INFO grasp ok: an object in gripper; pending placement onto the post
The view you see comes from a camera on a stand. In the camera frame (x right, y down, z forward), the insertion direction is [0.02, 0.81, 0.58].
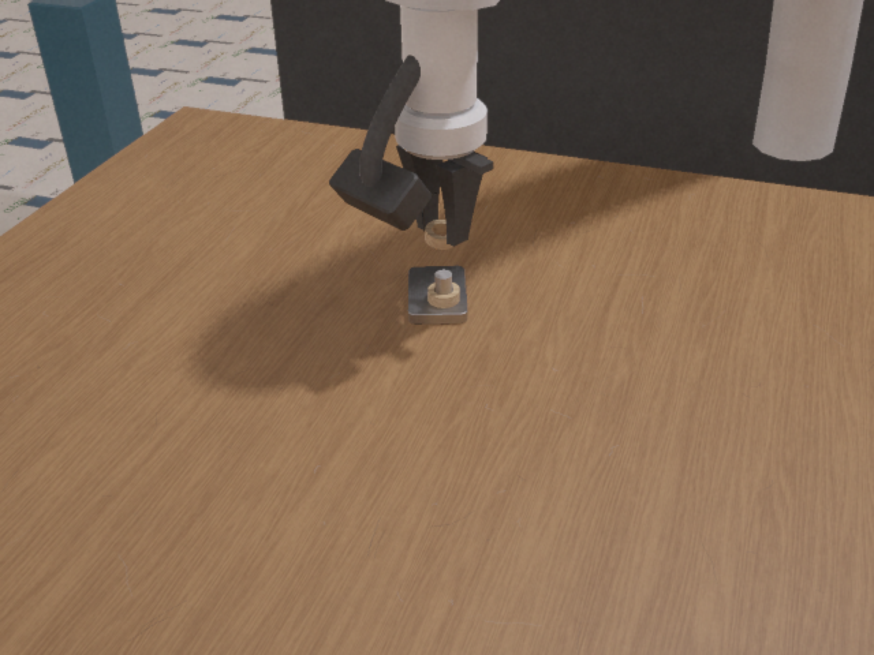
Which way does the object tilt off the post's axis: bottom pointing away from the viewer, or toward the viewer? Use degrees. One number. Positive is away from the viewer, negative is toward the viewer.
7

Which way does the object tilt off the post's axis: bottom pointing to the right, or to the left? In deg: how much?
5 degrees left

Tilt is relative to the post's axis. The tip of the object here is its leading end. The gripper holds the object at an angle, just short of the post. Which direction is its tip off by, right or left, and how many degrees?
Left, 5 degrees

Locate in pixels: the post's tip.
[443, 274]

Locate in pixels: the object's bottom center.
[441, 239]

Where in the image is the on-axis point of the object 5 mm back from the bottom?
[441, 233]

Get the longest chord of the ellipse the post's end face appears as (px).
17

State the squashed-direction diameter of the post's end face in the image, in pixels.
9

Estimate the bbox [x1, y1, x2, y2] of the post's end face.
[434, 269, 452, 279]

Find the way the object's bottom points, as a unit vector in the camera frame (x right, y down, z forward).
[-0.07, 0.73, 0.68]

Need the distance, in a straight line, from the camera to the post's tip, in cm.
69.8 cm

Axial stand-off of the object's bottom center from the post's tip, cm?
2.89 cm

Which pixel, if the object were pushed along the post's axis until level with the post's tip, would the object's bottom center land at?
[441, 274]

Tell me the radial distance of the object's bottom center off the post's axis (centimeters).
0.14
